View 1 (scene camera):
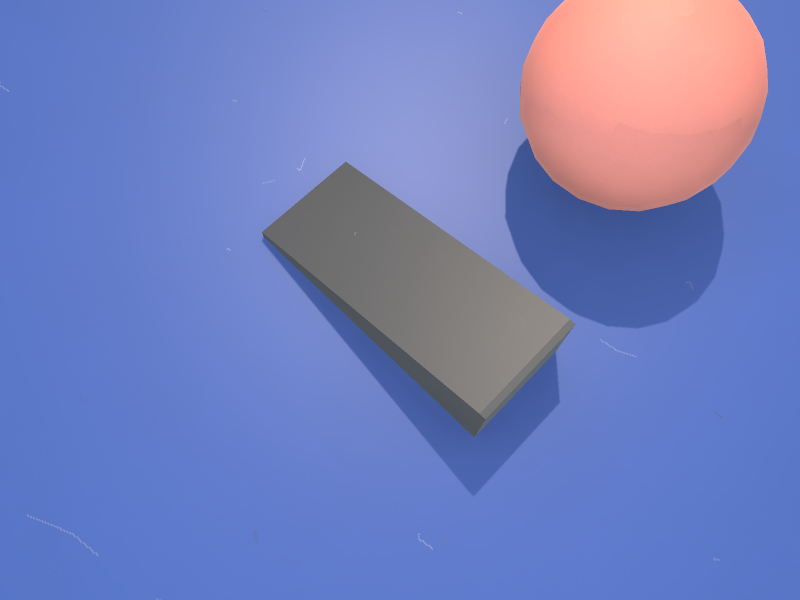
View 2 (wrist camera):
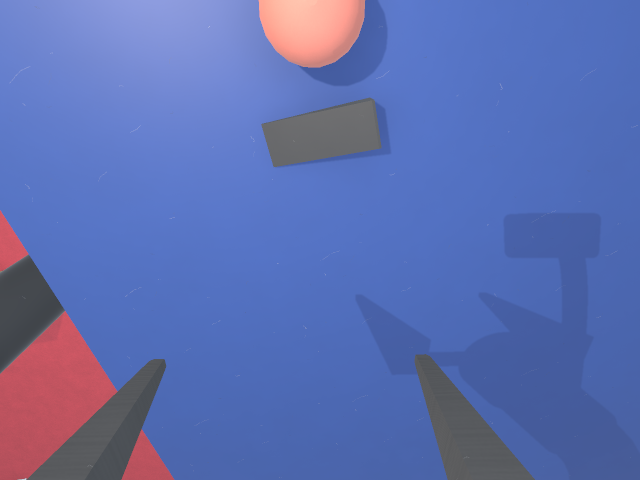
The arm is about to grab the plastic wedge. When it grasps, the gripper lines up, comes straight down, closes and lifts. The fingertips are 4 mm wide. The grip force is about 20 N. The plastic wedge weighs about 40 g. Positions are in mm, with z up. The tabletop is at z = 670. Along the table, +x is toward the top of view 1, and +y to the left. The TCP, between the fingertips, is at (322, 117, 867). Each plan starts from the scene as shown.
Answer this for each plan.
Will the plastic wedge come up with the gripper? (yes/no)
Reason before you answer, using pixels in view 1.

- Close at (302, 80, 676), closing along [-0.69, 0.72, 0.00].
Open fingertips: (216, 527) and (469, 294)
Their height above the table: 6 mm
Way in: a finger hits the plastic wedge at (488, 273).
Answer: no

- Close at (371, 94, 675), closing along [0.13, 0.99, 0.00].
Open fingertips: (162, 170) and (461, 209)
Their height above the table: 5 mm
Way in: clear.
The fingers overlap it by 4 mm from their tips.
They only catch its edge, so the first finger pushes it aside.
Answer: no
